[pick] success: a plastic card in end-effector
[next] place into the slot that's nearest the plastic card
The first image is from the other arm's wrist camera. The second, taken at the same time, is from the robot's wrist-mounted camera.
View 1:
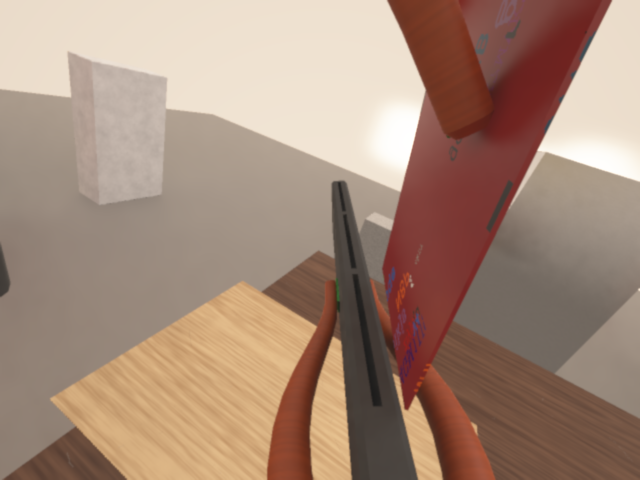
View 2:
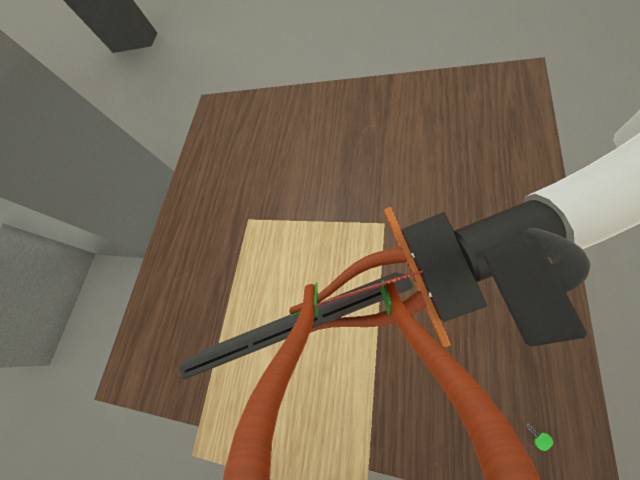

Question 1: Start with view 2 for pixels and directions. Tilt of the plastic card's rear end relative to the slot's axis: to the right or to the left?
Right
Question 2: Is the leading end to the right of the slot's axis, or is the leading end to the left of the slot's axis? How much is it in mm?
0.8 mm left
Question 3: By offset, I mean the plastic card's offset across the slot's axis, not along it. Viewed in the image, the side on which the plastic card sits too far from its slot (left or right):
Left
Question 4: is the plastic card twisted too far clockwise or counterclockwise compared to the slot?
clockwise
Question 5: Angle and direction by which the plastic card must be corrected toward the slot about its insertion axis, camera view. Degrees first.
4° counterclockwise
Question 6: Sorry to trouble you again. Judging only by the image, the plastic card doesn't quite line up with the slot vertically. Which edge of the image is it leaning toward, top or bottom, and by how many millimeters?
Top, 9.1 mm
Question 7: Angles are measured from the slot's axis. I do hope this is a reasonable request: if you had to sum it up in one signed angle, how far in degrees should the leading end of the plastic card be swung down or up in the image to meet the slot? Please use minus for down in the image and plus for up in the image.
+7°
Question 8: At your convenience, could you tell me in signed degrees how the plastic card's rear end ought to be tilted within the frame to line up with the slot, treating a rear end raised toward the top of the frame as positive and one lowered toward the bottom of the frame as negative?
-7°
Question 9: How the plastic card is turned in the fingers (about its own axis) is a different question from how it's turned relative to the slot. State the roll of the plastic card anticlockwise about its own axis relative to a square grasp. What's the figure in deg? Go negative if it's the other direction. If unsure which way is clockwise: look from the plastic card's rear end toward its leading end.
+16
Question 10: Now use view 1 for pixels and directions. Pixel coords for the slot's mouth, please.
(363, 323)
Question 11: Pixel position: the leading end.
(391, 322)
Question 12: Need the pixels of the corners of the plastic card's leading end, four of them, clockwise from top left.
(382, 271), (384, 271), (406, 404), (403, 404)
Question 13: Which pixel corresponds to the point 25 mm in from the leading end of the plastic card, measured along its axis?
(410, 263)
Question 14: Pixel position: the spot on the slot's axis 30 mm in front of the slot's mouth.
(367, 248)
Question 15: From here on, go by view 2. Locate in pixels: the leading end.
(354, 292)
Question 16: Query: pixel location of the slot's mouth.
(355, 303)
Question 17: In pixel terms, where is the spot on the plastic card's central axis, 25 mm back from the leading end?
(357, 291)
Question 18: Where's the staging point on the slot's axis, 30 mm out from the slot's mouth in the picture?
(357, 309)
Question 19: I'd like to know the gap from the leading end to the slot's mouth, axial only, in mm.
2.9
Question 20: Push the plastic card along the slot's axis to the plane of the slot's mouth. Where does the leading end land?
(354, 291)
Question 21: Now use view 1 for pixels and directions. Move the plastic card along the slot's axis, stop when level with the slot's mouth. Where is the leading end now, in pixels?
(391, 329)
